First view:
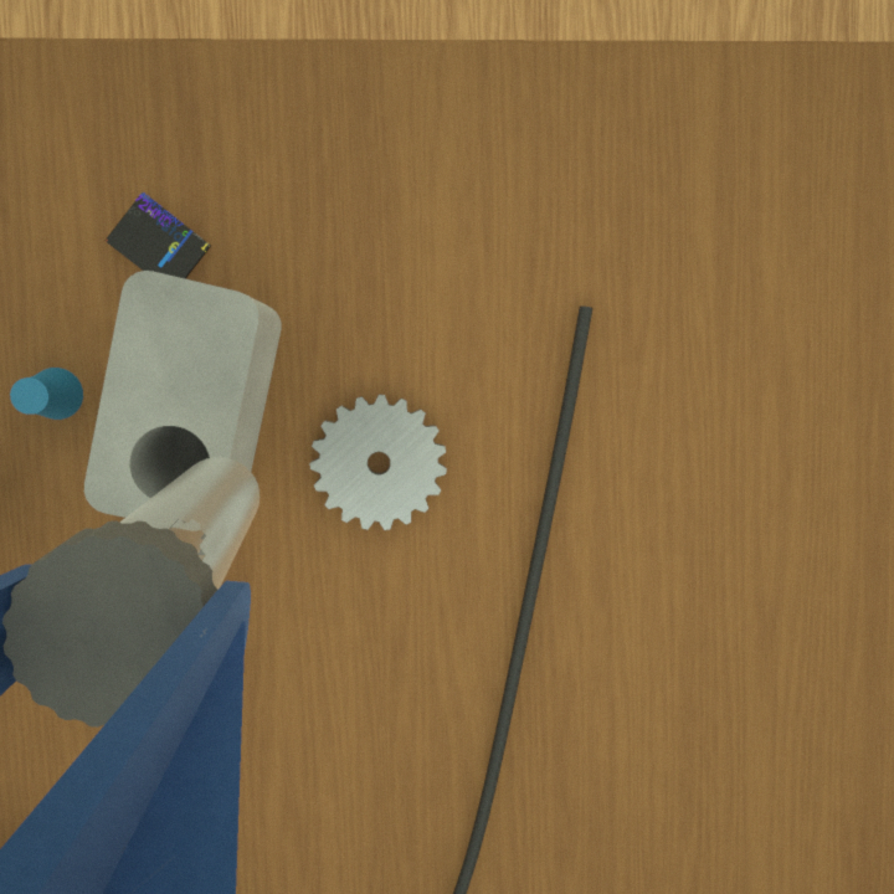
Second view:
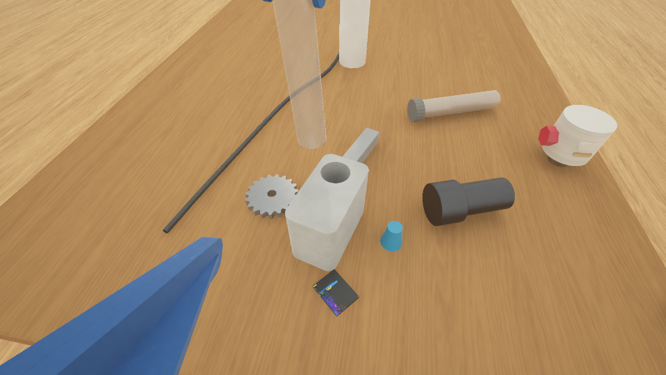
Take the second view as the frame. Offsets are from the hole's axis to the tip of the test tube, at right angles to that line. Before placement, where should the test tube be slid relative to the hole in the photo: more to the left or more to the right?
It should be slid more to the right.
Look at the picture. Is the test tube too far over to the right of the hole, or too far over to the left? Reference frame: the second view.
left
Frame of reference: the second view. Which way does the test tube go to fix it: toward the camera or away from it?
Toward the camera, 11.0 mm.
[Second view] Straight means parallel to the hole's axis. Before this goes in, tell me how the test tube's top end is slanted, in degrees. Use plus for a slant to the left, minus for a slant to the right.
+3°
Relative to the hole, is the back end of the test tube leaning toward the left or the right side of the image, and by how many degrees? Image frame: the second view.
Toward the left side, 3 degrees
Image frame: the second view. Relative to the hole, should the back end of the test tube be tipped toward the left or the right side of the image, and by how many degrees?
Toward the right side, 3 degrees
